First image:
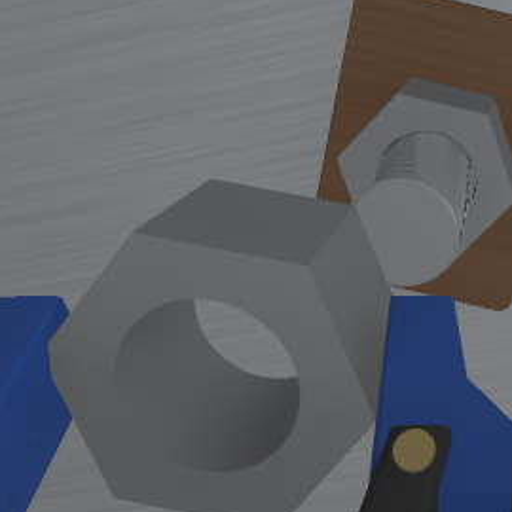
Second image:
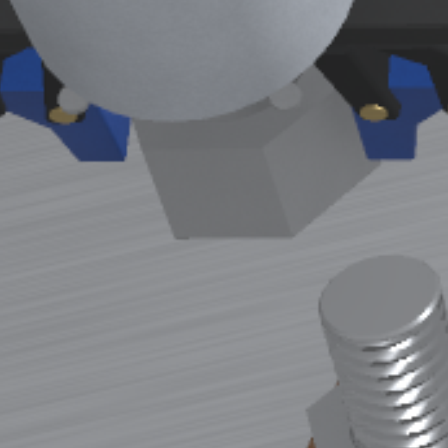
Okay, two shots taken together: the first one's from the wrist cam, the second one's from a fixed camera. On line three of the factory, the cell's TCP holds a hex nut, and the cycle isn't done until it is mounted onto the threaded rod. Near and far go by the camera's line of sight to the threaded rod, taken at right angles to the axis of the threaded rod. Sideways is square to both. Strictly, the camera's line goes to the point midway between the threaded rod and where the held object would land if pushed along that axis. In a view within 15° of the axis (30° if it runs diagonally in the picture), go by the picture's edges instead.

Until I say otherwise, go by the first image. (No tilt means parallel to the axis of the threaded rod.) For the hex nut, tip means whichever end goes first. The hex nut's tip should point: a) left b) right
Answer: a

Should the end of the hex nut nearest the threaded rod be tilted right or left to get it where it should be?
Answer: left

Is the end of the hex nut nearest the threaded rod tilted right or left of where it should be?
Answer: right

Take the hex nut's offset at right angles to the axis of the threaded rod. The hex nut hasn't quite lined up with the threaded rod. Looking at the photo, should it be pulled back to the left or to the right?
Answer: It should be pulled back to the right.
